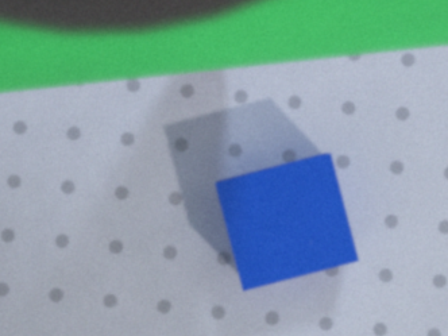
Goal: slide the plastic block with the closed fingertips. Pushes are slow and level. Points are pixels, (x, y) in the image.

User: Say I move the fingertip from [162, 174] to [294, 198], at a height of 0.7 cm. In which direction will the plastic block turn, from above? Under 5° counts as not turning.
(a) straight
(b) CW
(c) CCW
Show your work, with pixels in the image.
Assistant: In the image, it goes mostly right.
The center of mass is at [284, 219].
The push's line passes above the center of mass.
Pushing right, above the center of mass, turns it clockwise.
Answer: b
